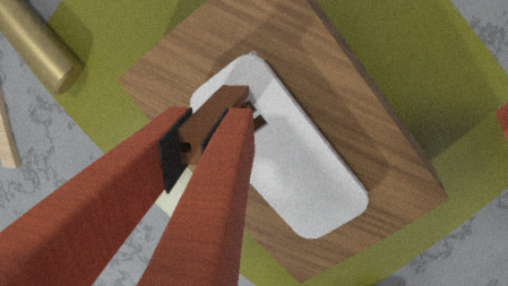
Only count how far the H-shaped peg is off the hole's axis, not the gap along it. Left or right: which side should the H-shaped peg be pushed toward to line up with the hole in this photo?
right

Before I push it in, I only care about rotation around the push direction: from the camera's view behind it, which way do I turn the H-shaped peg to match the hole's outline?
Counterclockwise

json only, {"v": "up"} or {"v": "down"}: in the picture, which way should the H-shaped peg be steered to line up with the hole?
{"v": "down"}

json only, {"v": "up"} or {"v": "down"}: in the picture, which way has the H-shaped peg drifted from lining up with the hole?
{"v": "up"}

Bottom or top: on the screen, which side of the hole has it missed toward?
top
